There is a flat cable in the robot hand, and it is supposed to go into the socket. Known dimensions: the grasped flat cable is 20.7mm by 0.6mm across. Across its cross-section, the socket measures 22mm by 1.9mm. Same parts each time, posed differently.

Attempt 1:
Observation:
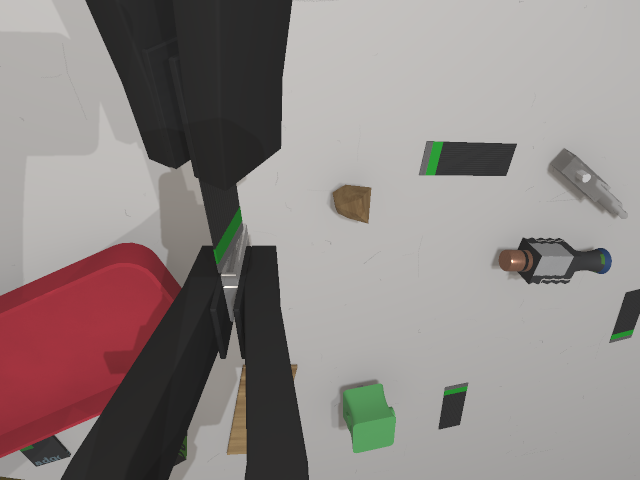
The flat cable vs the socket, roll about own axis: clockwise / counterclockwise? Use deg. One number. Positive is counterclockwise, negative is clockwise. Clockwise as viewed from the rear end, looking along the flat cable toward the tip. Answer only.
-13
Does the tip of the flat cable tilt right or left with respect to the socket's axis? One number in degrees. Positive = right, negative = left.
0
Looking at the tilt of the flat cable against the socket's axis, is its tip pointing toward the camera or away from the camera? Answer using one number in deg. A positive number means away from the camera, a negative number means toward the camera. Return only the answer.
0
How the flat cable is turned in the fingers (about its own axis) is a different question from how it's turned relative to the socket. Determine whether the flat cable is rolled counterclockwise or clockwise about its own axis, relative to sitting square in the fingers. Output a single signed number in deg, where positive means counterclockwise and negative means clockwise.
19
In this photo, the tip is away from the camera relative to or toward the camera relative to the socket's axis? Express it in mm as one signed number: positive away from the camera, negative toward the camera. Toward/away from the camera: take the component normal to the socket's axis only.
-3

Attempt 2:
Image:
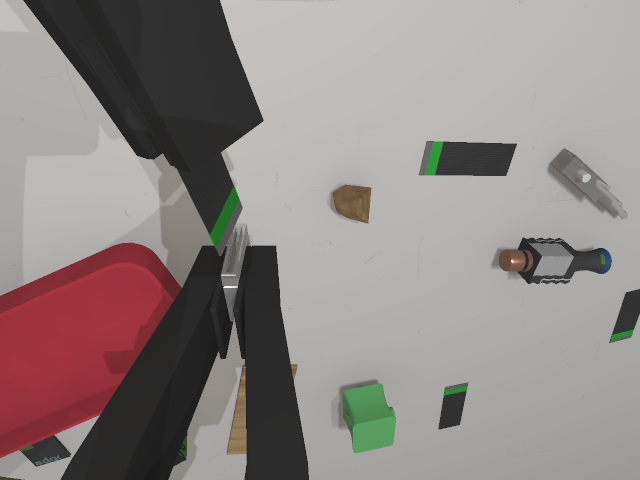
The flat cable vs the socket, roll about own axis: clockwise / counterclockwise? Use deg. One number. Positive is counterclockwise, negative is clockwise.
-13
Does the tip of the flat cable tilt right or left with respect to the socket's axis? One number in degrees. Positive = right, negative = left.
10
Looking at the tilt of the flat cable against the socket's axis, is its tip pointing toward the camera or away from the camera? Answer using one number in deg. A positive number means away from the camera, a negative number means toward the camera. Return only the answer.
4
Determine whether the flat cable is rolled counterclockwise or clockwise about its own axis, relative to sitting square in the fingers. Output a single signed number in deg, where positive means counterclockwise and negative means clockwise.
29

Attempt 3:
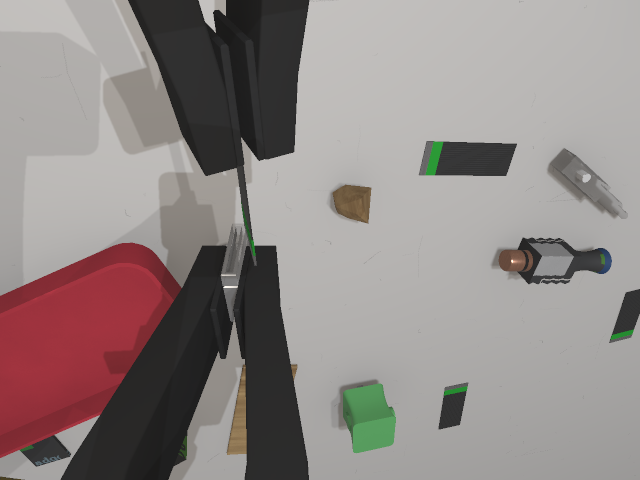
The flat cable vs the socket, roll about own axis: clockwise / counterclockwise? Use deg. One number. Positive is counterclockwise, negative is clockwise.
16
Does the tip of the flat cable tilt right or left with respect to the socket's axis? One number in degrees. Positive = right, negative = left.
-1
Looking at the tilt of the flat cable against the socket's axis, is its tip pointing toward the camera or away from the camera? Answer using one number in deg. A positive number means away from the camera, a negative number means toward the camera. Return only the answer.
-3
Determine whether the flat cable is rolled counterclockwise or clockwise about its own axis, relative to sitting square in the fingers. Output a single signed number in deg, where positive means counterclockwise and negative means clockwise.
-11
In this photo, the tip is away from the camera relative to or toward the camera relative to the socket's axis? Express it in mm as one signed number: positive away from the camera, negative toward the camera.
-3

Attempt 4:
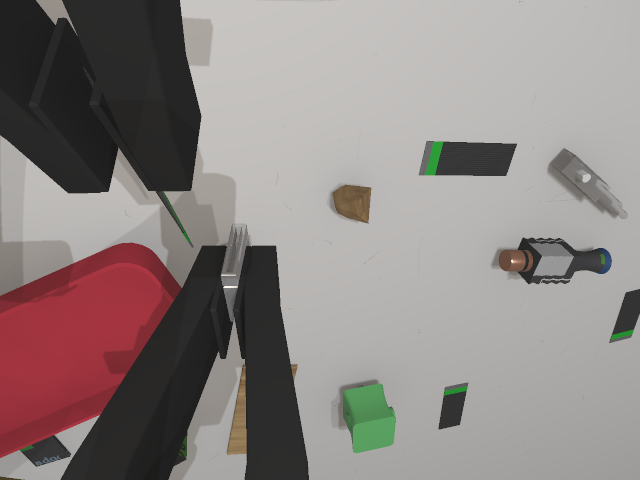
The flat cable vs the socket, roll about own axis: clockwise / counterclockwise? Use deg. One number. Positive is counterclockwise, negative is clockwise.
31
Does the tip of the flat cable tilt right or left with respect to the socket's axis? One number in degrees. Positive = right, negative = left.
8
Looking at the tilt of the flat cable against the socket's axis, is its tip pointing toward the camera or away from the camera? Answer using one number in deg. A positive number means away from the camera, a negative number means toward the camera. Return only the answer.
20
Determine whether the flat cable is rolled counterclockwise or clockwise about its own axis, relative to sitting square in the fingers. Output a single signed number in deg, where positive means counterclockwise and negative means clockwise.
31
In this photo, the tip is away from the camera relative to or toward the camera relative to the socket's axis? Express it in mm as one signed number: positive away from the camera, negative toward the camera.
7

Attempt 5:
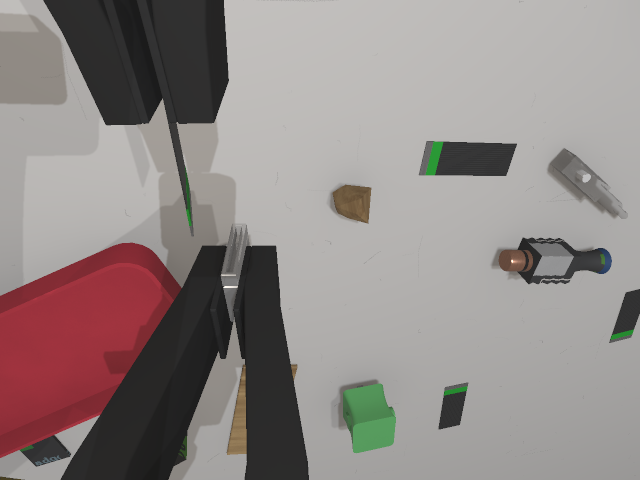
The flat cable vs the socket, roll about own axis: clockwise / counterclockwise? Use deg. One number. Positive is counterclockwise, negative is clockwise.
14
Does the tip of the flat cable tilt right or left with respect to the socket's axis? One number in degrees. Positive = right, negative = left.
-2
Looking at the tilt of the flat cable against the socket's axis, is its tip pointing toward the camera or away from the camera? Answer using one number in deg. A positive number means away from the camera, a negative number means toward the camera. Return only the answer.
1
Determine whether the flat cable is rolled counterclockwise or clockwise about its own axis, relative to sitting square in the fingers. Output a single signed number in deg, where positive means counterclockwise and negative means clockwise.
14

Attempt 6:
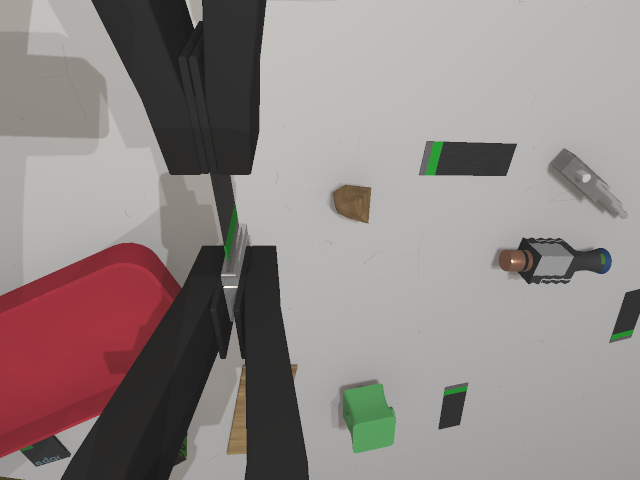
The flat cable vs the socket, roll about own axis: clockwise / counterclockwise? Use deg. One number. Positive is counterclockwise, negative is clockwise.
0
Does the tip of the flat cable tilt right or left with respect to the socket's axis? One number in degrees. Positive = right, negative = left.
0
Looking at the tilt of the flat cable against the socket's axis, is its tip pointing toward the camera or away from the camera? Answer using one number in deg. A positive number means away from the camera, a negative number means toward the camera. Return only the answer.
0
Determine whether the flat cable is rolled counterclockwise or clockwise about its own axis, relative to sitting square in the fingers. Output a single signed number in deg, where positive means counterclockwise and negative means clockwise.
0
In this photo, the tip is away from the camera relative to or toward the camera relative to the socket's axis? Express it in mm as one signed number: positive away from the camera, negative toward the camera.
0

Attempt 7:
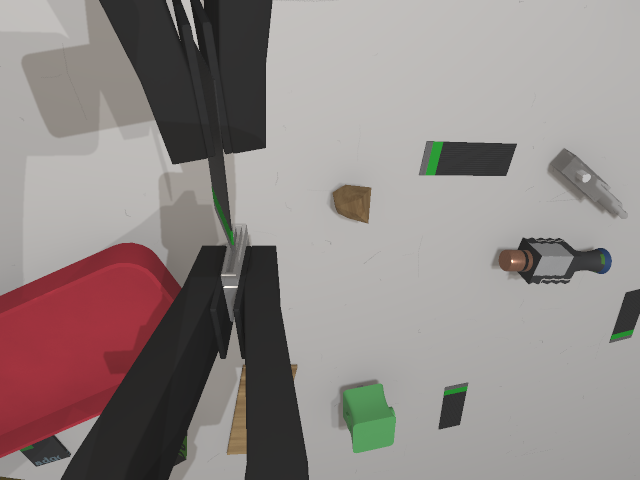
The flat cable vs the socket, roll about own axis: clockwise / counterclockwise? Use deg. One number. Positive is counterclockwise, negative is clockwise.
24
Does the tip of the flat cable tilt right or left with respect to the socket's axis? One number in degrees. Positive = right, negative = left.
-2
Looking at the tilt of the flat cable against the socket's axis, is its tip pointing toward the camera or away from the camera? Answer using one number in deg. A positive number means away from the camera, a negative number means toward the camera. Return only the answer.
6
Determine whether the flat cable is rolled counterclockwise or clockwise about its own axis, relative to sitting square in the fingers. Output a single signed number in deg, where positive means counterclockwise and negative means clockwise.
5
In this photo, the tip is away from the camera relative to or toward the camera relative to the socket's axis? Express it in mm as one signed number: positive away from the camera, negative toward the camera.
0

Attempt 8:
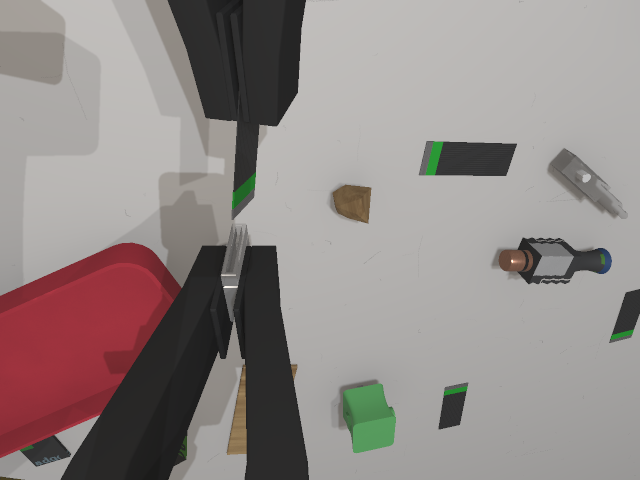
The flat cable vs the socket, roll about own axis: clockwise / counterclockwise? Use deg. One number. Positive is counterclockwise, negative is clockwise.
-13
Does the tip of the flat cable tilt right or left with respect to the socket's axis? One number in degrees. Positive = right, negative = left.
-11
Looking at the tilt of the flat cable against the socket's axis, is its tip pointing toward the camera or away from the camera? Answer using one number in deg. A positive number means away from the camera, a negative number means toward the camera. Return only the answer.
-12
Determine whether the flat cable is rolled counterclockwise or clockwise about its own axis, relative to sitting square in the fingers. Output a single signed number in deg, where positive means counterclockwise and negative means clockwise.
1
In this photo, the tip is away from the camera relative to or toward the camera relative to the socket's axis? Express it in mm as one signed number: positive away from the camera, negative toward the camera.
16
